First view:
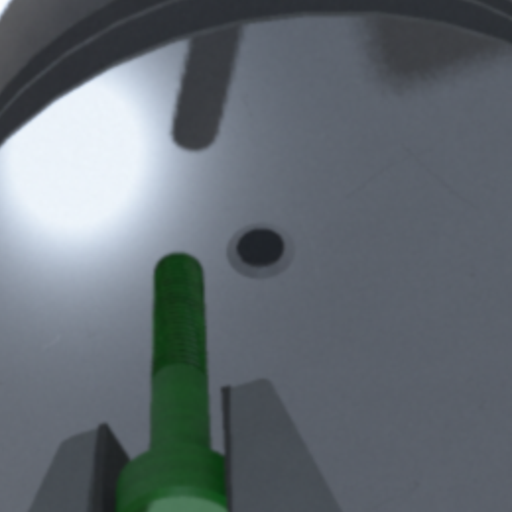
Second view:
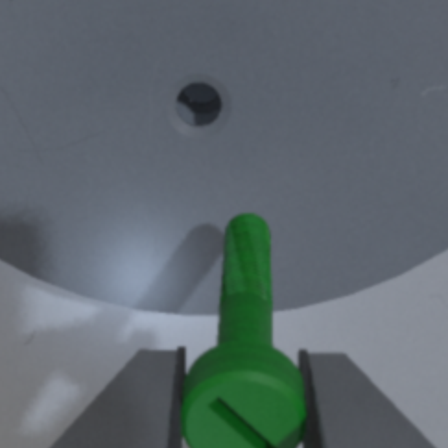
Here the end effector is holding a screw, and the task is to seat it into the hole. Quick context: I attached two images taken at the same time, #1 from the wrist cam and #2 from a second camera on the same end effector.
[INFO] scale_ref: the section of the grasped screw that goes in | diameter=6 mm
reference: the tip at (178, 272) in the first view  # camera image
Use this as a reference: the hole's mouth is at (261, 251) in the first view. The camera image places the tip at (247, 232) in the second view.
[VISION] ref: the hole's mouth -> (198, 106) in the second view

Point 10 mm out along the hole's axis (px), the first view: (266, 296)
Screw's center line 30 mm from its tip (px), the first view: (180, 445)
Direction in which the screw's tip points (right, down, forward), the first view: [0.00, -0.65, 0.76]
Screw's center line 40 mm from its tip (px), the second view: (243, 416)
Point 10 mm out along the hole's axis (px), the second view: (196, 124)
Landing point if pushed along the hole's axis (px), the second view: (245, 190)
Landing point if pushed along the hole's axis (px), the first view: (177, 196)
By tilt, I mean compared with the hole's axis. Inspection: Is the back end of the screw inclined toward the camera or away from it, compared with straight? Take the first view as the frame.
The back end is inclined 3.6° toward the camera.
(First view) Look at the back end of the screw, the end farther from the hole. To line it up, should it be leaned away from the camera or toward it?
Away
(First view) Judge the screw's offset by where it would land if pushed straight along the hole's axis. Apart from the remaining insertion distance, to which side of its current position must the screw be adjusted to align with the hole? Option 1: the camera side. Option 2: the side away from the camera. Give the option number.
2
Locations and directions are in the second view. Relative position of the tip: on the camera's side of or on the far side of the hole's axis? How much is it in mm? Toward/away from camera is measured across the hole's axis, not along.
Far side, 12 mm
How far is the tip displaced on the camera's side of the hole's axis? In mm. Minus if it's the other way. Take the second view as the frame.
-12
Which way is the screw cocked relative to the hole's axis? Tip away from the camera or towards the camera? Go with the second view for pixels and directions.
Towards
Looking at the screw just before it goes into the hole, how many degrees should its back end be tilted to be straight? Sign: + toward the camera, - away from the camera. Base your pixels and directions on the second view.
+3.3°
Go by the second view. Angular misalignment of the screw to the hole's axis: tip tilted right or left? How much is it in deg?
Right, 1.5 degrees
